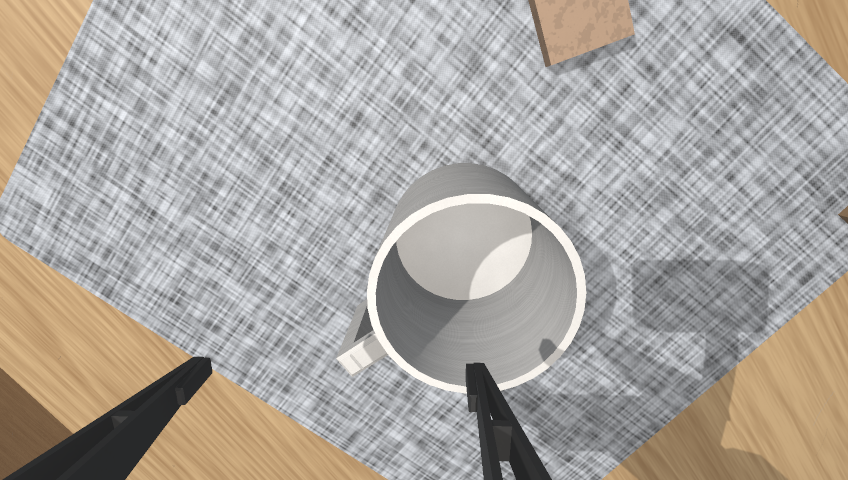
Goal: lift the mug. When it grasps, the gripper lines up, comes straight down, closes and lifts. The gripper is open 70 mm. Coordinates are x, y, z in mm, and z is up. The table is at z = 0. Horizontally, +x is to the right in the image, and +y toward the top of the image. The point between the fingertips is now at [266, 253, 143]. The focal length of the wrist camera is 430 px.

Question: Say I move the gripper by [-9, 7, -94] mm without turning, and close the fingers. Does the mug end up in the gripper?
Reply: Yes.
